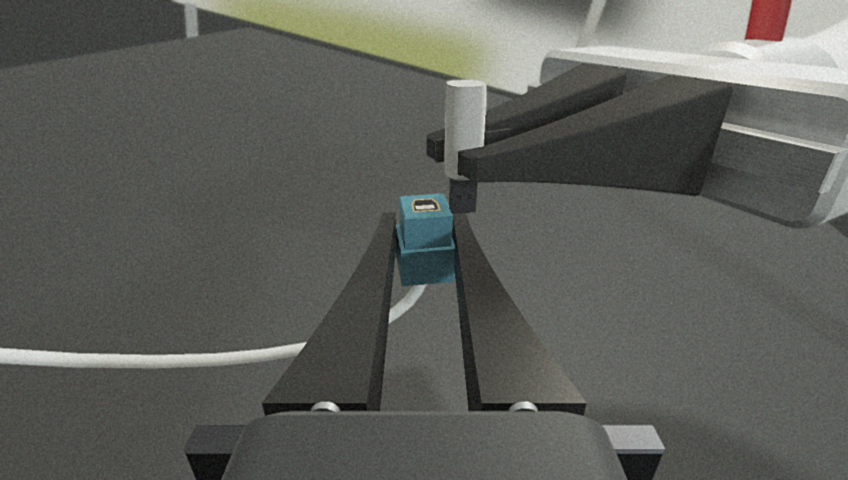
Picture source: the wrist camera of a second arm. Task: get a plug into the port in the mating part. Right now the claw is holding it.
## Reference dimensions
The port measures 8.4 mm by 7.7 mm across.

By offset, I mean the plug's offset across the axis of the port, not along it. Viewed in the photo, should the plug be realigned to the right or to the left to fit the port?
Left
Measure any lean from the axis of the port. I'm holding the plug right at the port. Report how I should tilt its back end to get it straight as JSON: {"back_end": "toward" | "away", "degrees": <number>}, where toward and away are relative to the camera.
{"back_end": "toward", "degrees": 5.2}
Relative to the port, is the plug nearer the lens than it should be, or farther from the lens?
Nearer
